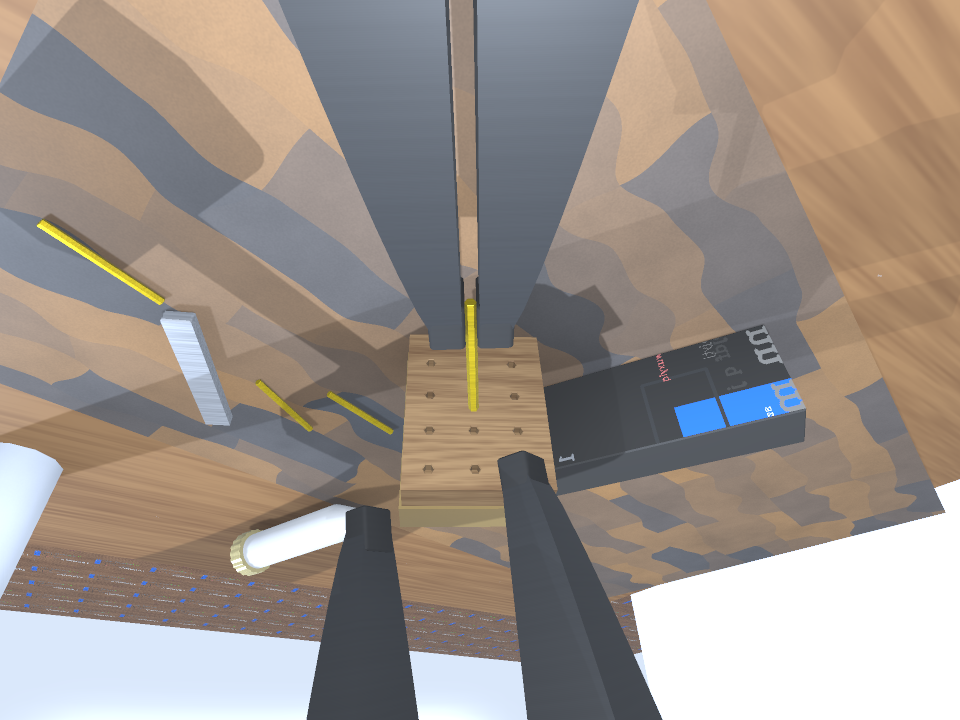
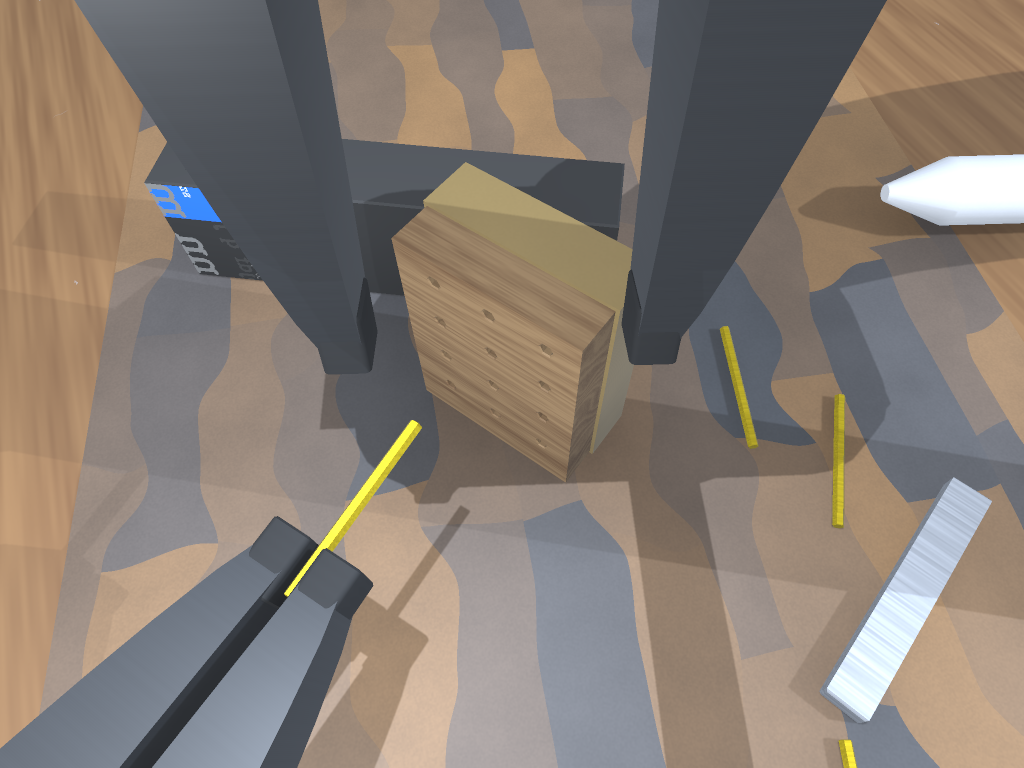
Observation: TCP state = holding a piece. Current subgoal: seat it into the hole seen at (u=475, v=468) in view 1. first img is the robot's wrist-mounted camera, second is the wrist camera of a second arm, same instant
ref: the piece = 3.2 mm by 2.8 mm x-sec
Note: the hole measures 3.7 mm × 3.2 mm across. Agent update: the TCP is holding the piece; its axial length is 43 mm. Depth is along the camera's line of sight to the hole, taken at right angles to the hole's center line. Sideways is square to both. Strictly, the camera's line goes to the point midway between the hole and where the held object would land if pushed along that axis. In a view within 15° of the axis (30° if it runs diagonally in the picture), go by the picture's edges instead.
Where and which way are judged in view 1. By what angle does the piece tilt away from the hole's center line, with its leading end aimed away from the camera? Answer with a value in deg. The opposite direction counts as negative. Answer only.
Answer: -3
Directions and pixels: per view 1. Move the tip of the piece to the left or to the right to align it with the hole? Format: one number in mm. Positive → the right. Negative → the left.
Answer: 3.2
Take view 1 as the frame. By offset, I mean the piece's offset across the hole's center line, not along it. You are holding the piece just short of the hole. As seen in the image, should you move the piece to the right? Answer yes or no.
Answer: Yes
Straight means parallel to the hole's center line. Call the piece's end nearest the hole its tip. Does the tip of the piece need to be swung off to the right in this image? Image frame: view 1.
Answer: No.
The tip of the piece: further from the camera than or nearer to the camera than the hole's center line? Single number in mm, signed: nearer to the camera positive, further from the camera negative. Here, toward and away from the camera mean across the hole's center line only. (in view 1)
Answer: -5.1
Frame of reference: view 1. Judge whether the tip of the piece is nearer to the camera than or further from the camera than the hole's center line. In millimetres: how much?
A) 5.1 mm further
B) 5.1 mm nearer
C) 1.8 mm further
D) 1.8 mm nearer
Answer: A
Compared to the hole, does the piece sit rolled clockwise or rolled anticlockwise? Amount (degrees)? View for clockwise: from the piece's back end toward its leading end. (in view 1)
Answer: Unclear from this view: probably between 19° clockwise and 9° anticlockwise. A closer look or another angle would help.
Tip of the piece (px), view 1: [473, 408]
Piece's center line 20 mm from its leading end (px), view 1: [472, 364]
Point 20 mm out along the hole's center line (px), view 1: [479, 438]
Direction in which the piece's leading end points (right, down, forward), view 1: [0.01, 0.68, 0.73]
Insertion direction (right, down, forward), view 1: [-0.08, 0.63, 0.77]
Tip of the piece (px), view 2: [416, 423]
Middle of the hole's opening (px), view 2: [488, 316]
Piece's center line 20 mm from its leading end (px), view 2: [361, 499]
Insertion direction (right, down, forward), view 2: [0.60, -0.69, 0.40]
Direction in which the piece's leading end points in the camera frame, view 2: [0.52, -0.77, 0.37]
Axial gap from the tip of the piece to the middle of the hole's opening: 29.0 mm
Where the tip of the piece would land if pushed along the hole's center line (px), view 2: [497, 334]
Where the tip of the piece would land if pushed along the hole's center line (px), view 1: [467, 454]
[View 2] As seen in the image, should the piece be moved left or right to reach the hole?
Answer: Left
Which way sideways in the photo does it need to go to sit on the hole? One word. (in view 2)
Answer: left
